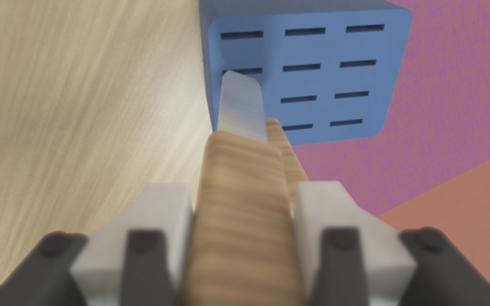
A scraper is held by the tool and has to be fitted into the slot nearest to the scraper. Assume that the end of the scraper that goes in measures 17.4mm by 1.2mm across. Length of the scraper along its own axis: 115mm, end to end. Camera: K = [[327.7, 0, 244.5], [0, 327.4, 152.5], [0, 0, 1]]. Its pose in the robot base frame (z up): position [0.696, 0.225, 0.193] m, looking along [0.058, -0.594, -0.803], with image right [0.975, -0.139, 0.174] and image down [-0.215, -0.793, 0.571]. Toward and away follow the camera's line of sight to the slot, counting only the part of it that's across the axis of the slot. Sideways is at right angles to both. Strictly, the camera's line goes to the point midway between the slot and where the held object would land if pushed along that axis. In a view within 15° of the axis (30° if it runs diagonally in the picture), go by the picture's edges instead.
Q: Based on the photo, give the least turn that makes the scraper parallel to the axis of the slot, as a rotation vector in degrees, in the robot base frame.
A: [1, 9, 0]
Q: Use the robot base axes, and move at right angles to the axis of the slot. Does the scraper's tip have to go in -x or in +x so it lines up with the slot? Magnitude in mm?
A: +x, 0.9 mm
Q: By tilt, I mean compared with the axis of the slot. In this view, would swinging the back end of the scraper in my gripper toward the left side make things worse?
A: Yes
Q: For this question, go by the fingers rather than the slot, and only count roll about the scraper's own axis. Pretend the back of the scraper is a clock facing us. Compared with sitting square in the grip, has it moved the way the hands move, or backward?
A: It has moved the way the hands move, 20°.
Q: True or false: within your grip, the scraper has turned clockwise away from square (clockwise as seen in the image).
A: True
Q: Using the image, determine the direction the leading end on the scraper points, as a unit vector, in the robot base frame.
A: [0.16, -0.02, -0.99]
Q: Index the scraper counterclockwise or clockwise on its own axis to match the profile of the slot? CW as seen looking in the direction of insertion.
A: counterclockwise
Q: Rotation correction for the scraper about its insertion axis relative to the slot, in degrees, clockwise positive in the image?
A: -20
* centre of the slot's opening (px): (242, 71)
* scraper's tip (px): (242, 75)
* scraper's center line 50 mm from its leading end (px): (242, 133)
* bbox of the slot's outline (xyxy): [222, 67, 262, 76]
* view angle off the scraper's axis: 22°
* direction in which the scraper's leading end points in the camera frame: [-0.01, -0.58, 0.81]
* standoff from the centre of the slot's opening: 3.8 mm
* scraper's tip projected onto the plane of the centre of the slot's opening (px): (240, 72)
